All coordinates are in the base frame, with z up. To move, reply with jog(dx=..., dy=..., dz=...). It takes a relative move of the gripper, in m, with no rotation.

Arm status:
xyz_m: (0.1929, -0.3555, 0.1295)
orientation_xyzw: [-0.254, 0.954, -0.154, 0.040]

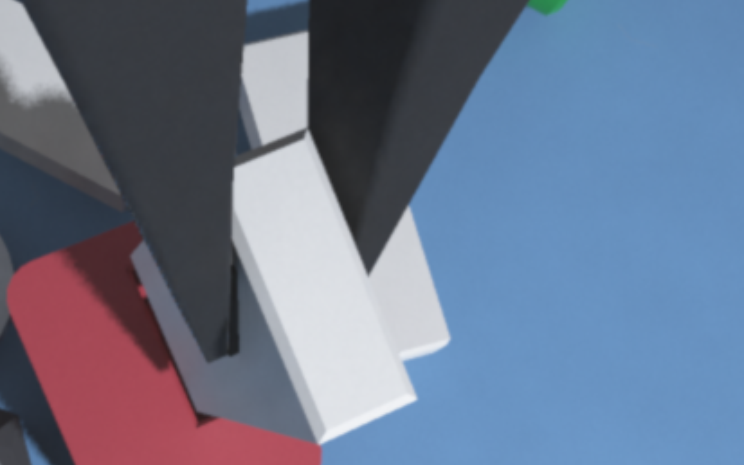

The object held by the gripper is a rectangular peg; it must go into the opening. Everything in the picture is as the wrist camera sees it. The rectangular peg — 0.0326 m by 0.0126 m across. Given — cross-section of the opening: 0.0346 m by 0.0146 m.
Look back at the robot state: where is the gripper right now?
(0.1929, -0.3555, 0.1295)
